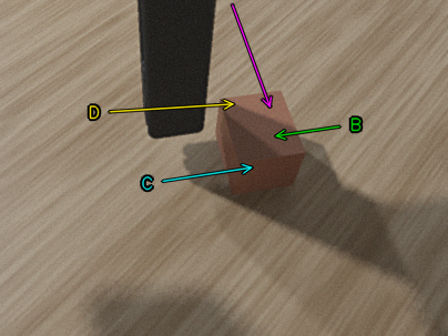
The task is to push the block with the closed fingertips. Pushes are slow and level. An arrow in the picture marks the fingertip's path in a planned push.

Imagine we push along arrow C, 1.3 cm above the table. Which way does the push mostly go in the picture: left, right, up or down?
right

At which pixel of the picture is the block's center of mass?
(256, 142)

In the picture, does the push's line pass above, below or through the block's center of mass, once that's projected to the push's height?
Below it

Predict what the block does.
It slides, and turns counterclockwise by about 30° (seen from above).
